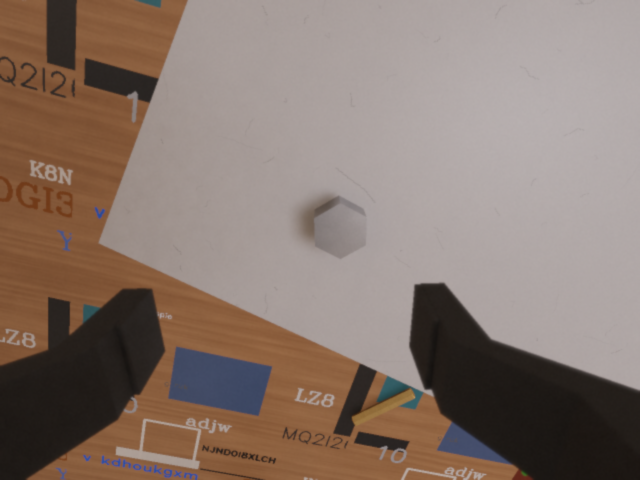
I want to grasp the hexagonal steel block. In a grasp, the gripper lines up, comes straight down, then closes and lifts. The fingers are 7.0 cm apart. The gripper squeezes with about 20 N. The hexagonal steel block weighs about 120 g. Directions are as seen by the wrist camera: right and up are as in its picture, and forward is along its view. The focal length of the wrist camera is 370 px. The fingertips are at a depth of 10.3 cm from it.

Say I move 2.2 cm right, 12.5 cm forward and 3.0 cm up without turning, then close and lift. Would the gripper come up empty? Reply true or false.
false
